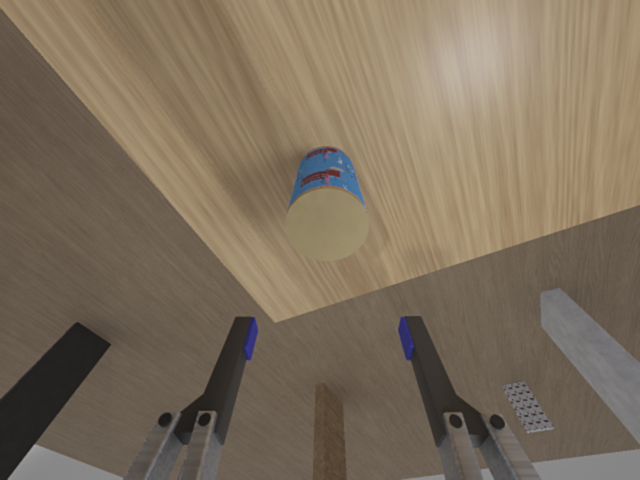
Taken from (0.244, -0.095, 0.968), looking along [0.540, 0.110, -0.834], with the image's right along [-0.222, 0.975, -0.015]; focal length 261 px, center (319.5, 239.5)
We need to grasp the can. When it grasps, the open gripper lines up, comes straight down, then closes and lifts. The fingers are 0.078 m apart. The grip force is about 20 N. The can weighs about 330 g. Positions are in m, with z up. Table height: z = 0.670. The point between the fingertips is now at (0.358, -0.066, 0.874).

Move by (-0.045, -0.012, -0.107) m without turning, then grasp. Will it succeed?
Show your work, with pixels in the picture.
Open fingertips: (276, 174) and (374, 172)
Their height above the table: 0.096 m
Way in: clear.
The fingers overlap it by 0.026 m from their tips.
They meet a corner or a slope.
That's too steep for friction to hold.
Answer: No.

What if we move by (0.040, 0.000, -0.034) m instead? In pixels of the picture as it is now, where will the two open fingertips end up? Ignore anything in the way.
(262, 320) and (367, 320)

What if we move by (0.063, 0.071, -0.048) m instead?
(344, 338) and (435, 338)
